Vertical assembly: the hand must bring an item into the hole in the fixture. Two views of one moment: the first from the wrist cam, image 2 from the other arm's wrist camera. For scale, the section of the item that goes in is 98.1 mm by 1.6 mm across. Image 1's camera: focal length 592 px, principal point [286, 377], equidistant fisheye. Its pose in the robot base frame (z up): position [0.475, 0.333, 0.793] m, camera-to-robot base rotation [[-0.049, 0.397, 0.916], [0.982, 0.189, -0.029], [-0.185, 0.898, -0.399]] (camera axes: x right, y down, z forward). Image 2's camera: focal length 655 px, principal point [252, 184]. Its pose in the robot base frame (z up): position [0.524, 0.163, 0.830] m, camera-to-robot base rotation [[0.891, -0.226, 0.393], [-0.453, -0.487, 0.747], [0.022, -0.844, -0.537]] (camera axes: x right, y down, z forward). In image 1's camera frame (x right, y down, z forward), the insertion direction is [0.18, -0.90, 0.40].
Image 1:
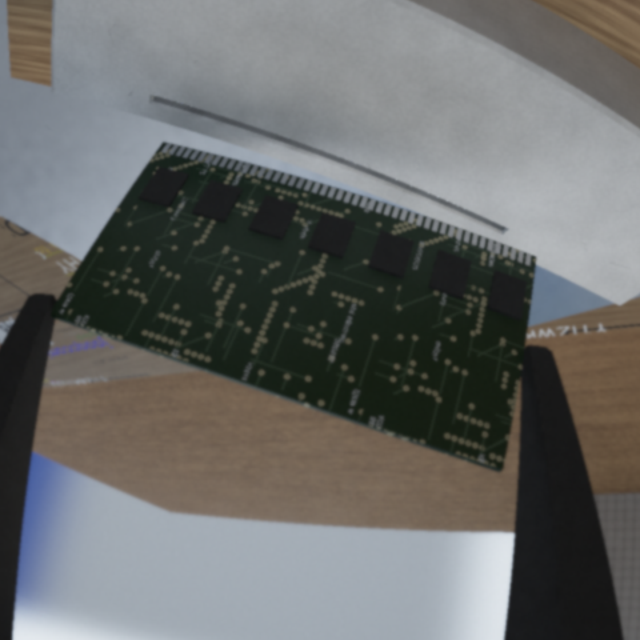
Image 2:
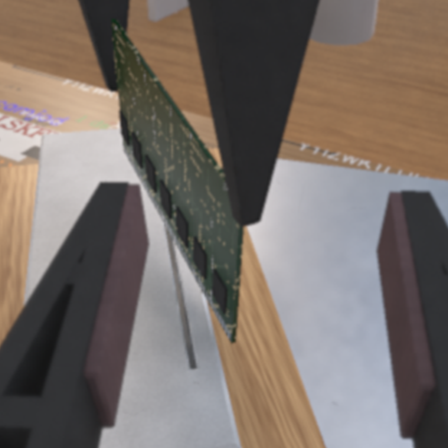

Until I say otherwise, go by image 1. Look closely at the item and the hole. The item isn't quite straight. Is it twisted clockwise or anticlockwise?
anticlockwise
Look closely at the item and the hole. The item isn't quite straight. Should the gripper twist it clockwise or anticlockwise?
clockwise
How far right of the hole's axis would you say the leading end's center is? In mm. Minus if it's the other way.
2.9
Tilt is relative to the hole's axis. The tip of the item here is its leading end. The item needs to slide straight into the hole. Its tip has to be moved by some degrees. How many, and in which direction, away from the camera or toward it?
2.3 degrees, toward the camera.
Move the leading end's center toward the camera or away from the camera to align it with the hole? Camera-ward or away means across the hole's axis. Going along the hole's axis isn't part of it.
toward
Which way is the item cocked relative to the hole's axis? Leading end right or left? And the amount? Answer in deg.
right, 8.8 degrees
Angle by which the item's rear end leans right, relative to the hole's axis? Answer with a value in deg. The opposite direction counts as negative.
-8.8
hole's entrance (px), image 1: [339, 161]
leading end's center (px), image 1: [346, 192]
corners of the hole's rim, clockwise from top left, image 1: [160, 99], [499, 226], [495, 230], [159, 104]
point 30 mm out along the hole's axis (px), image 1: [321, 255]
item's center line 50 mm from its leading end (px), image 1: [276, 363]
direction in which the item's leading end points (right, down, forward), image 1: [0.33, -0.84, 0.42]
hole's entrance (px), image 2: [173, 259]
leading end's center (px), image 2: [171, 233]
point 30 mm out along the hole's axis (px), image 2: [169, 186]
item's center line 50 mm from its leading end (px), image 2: [167, 113]
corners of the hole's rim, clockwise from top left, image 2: [157, 187], [162, 187], [196, 361], [189, 362]
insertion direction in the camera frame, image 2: [-0.02, 0.84, 0.54]
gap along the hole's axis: 9.1 mm
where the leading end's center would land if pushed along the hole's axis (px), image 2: [172, 254]
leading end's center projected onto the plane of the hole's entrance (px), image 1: [350, 166]
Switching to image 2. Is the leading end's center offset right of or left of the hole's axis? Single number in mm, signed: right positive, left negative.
-0.1
